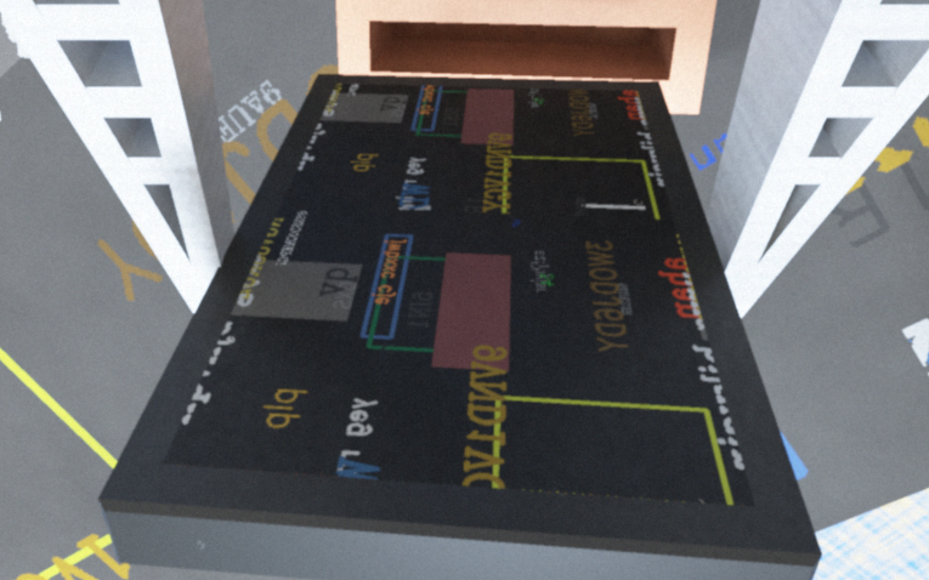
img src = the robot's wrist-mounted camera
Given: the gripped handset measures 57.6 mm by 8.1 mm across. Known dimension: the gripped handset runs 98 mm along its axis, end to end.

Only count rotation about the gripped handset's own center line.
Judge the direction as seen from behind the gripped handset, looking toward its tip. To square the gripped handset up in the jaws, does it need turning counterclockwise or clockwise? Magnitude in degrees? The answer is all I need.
Clockwise, 1 degree

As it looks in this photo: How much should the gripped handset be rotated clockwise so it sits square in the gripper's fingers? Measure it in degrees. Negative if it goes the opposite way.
1

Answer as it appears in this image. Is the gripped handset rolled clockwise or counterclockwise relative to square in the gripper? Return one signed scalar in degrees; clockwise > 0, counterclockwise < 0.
-1
